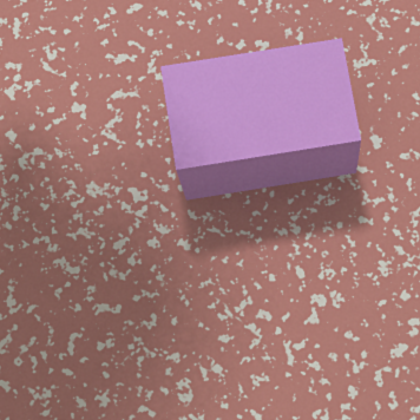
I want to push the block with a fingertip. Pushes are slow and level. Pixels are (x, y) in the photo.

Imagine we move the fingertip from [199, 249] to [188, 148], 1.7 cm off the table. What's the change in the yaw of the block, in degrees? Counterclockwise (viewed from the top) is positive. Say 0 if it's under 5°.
-29

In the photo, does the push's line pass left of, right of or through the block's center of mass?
Left of it

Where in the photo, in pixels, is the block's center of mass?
[261, 121]

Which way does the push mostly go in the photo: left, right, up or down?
up
